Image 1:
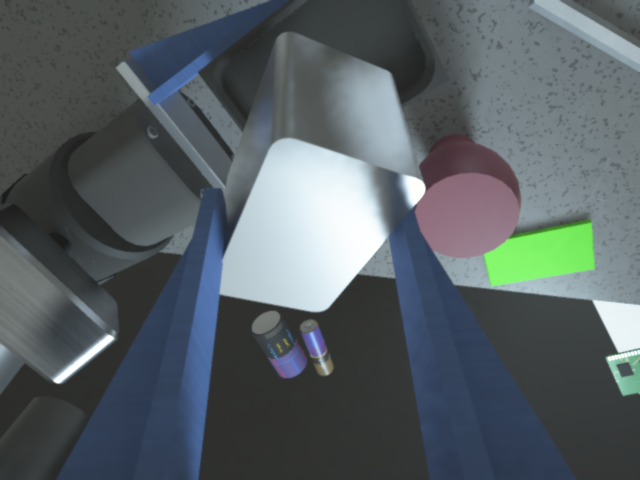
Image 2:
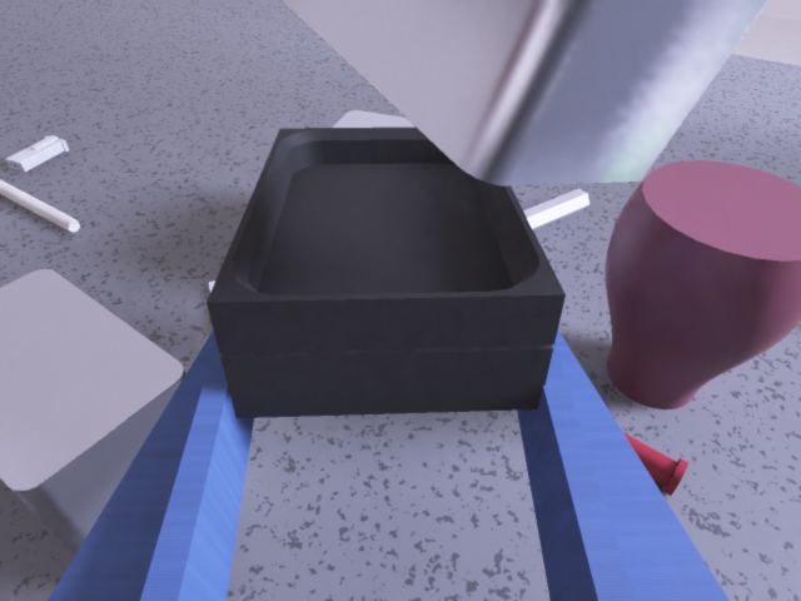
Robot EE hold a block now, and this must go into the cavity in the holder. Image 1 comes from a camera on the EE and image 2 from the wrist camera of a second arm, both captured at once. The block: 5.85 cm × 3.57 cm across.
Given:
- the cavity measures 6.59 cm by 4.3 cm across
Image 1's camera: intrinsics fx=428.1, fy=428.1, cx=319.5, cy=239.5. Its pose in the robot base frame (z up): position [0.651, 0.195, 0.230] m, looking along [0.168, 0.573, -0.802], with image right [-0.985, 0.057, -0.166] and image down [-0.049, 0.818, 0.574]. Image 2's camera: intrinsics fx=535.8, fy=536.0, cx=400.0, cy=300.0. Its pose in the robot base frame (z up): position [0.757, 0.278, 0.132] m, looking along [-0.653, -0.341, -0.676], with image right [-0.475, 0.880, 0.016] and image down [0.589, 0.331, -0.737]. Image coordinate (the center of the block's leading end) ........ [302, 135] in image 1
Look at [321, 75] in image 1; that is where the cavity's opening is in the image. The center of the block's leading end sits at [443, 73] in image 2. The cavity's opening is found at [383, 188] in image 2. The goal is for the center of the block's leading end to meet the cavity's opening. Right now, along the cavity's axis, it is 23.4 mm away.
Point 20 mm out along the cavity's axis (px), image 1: [316, 88]
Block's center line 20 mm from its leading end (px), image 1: [303, 178]
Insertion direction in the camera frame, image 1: [0.07, -0.52, 0.85]
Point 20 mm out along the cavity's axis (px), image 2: [382, 79]
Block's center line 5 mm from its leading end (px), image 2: [456, 40]
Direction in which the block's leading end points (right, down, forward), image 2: [-0.33, 0.72, 0.61]
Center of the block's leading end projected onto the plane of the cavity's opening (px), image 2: [436, 214]
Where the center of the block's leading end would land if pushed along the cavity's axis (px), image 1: [309, 115]
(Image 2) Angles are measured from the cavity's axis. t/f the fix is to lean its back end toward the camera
false
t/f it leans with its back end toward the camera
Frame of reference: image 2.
true
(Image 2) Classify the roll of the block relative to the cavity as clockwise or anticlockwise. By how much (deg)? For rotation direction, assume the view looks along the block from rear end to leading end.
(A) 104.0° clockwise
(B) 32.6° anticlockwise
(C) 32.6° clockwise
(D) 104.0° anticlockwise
B
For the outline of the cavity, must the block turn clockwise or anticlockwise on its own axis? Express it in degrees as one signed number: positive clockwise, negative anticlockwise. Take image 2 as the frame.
32.6
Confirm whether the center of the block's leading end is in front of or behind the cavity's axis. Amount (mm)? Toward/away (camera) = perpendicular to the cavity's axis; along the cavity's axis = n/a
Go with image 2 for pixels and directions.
10.5 mm in front
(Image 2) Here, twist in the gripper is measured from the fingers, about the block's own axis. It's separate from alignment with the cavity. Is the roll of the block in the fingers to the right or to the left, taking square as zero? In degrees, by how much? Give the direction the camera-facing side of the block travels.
23.2° left
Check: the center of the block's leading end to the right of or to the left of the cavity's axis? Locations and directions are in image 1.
Left
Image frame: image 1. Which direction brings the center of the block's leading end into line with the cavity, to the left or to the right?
Right
